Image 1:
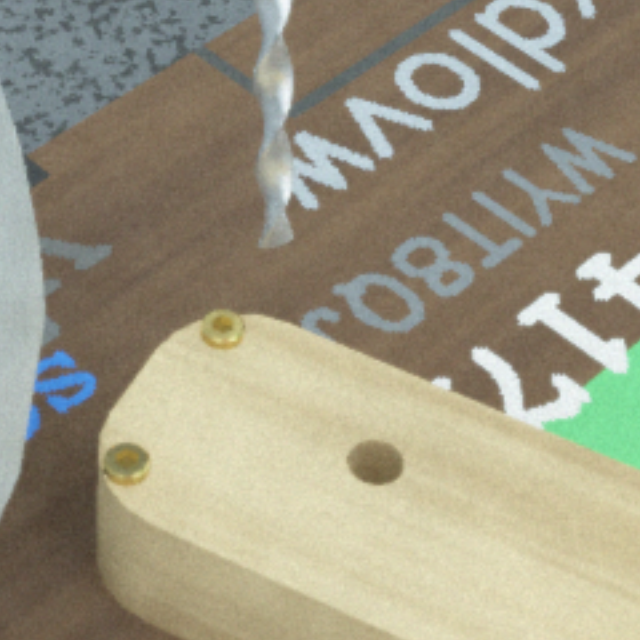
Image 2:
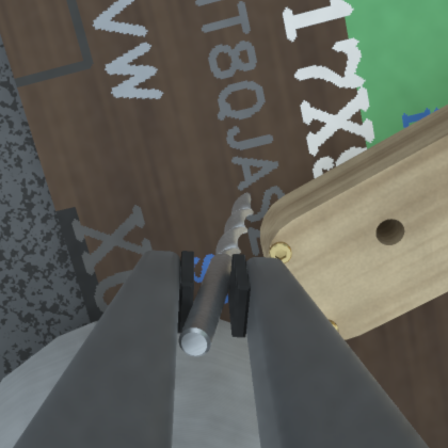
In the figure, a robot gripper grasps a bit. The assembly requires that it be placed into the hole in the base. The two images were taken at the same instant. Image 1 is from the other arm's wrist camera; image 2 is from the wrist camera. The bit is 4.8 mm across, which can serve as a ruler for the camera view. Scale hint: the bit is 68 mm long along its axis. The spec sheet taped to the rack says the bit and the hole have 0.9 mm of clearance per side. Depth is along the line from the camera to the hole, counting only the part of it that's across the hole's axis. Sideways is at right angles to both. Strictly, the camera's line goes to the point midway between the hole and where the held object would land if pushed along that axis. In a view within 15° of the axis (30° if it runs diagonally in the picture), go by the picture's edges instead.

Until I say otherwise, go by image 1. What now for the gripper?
Tilt the bit's back end 7.0° right and 7.1° closer to the camera, pivoting on its leading end. Move the bit 16 mm right and 30 mm closer to the camera. Then guide it straight in.
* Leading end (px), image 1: [275, 241]
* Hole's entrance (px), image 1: [375, 462]
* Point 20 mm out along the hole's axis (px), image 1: [401, 342]
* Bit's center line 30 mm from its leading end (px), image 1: [271, 19]
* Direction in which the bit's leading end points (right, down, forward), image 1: [0.07, 0.67, 0.74]
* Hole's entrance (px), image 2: [390, 232]
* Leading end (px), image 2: [245, 202]
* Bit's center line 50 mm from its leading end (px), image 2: [212, 292]
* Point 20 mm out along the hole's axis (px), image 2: [414, 264]
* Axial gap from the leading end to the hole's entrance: 2 mm
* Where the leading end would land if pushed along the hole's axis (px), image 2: [245, 200]
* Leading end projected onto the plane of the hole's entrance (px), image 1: [273, 251]
